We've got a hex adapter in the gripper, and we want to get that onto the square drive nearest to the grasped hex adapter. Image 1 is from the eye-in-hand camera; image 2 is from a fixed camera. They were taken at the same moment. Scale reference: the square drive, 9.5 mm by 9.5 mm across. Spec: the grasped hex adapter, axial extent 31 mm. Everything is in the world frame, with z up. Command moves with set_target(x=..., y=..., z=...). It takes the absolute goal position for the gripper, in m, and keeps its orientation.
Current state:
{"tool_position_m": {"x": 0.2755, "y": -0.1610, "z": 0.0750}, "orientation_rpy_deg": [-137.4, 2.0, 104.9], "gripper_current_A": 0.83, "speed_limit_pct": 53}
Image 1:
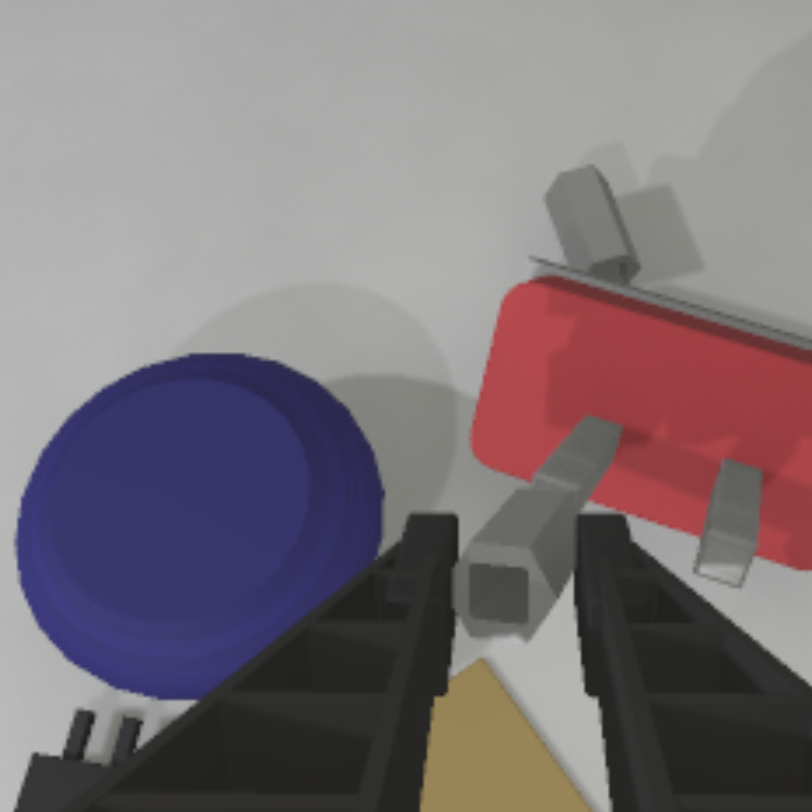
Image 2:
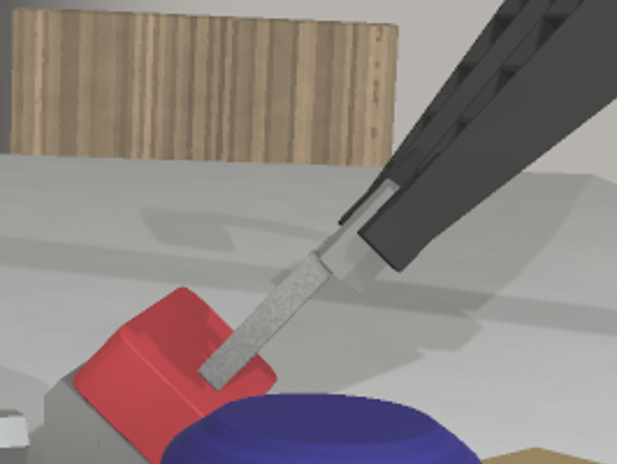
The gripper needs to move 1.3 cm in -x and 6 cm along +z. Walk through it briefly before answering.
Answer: Now at {"x": 0.2755, "y": -0.1610, "z": 0.0750}
Move by {"x": -0.0130, "y": 0.0000, "z": 0.0600}
x: 0.2755 - 0.0130 = 0.2625
y: -0.1610 + 0.0000 = -0.1610
z: 0.0750 + 0.0600 = 0.1350
Answer: set_target(x=0.2625, y=-0.1610, z=0.1350)

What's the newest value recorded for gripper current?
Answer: 0.83 A
